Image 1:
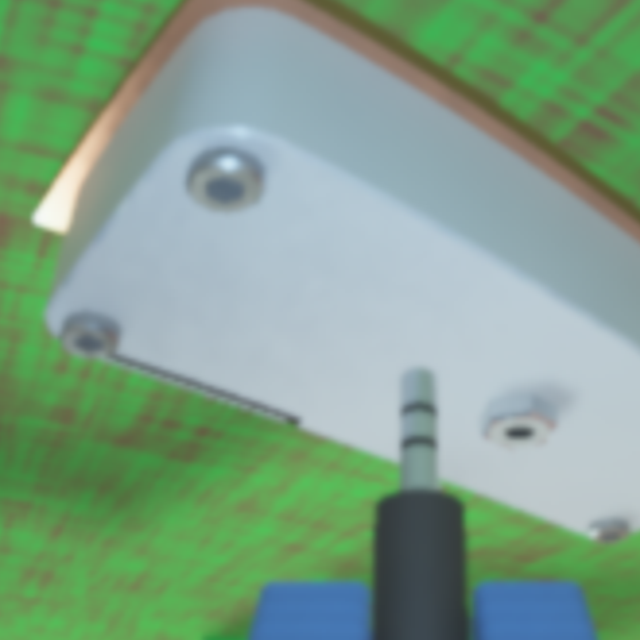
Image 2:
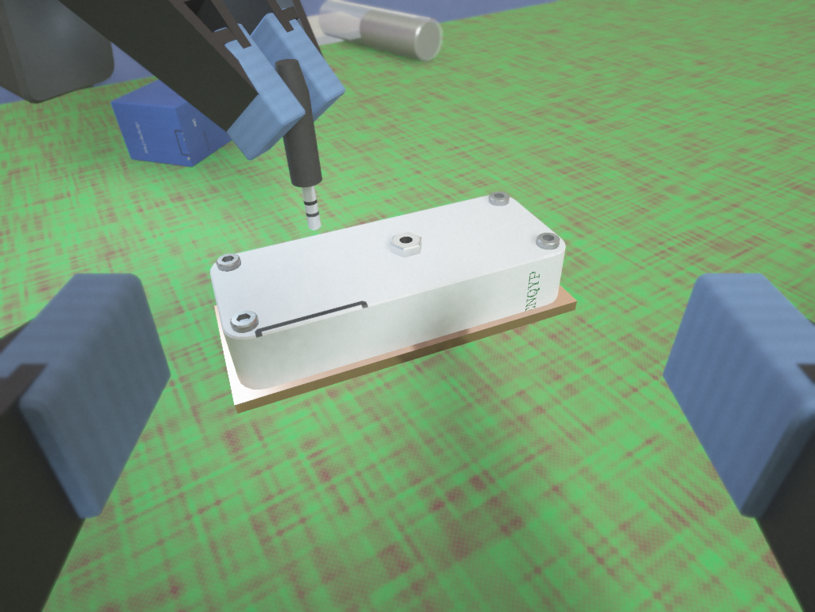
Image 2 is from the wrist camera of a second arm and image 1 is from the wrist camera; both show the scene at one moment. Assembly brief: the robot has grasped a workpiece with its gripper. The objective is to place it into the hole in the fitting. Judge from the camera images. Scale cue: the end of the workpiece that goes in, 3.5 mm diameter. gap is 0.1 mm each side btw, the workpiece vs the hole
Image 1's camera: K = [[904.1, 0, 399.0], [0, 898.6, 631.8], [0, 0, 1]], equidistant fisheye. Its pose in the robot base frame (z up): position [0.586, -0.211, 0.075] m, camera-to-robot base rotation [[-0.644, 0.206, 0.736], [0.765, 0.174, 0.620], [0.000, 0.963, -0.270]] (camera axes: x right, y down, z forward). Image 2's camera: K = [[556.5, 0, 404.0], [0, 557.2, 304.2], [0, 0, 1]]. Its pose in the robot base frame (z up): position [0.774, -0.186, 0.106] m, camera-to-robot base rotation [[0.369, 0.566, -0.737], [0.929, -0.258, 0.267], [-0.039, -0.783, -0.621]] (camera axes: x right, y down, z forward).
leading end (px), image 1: (418, 373)
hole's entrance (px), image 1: (519, 432)
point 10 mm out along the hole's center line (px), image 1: (523, 509)
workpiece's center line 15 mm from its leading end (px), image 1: (419, 518)
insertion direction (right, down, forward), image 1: [0.00, -0.96, 0.27]
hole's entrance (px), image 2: (406, 240)
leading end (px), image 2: (314, 227)
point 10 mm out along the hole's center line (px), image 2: (404, 208)
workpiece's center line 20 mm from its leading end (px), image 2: (303, 158)
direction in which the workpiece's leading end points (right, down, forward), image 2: [0.05, 0.79, 0.62]
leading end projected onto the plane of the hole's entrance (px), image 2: (317, 244)
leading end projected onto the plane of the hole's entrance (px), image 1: (417, 327)
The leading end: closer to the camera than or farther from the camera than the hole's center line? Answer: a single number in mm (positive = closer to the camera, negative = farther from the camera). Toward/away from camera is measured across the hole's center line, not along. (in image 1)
22.6
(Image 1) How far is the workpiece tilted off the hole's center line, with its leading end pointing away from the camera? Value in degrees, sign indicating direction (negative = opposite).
1
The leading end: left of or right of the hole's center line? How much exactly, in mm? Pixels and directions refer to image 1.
10.3 mm left
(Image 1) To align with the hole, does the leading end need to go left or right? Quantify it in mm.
10.3 mm right
